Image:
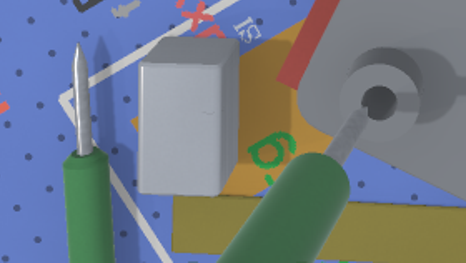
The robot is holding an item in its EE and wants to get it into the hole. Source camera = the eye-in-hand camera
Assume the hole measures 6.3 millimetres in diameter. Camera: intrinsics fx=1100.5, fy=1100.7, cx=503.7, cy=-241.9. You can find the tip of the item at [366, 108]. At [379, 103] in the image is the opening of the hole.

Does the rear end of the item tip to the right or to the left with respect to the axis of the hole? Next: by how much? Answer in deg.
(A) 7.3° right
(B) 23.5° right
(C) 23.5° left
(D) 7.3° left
D
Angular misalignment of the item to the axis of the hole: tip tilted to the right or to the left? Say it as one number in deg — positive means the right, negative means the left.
7.3
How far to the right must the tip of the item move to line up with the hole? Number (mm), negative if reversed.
1.9
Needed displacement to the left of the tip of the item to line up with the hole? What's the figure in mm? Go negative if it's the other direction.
-1.9
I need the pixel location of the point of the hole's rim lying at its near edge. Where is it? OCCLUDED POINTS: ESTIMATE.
[384, 86]
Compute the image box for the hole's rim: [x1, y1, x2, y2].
[361, 85, 397, 120]
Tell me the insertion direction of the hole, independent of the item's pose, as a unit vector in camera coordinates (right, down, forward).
[0.00, -0.09, 1.00]
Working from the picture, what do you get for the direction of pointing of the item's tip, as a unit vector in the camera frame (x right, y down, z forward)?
[0.13, -0.08, 0.99]
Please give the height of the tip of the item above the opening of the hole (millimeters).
3.2 mm
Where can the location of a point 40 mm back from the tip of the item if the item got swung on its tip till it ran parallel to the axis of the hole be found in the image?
[329, 227]
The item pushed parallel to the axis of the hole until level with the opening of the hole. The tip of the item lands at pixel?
[368, 100]
